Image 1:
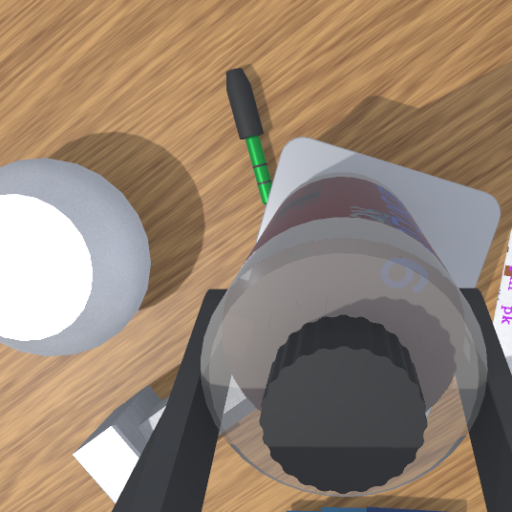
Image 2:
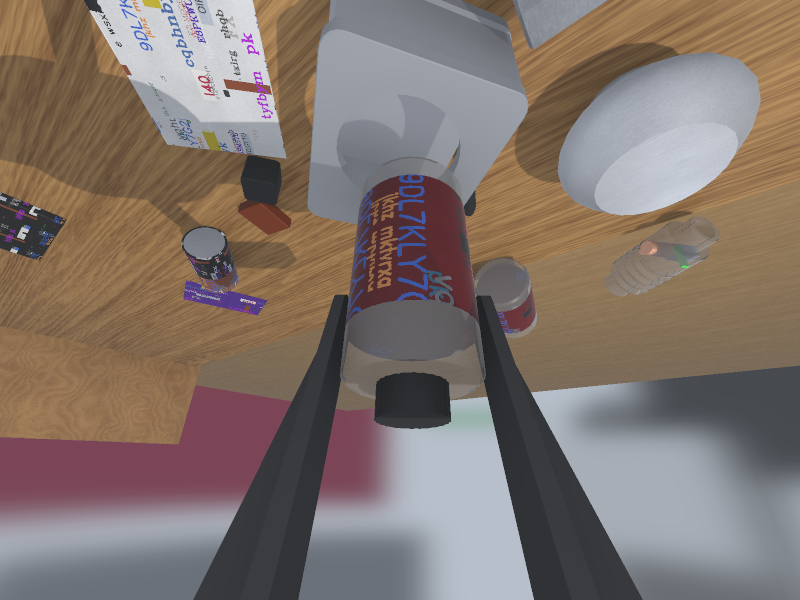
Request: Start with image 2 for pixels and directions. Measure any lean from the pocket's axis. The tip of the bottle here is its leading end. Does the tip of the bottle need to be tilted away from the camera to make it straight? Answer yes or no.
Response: no
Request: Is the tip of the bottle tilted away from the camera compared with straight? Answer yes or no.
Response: yes
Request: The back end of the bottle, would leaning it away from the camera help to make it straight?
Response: Yes
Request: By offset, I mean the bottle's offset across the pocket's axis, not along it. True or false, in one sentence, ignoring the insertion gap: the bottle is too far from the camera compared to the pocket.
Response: True, it is too far from the camera.
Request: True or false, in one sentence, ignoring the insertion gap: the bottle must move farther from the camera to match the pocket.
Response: False, it must not move farther from the camera.
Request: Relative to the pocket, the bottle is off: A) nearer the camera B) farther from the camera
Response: B
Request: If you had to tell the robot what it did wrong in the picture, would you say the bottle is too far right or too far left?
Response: I'd say it's too far right.
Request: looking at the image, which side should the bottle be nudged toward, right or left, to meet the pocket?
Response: left
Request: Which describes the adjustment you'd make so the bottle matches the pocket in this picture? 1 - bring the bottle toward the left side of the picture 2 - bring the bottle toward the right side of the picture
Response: 1
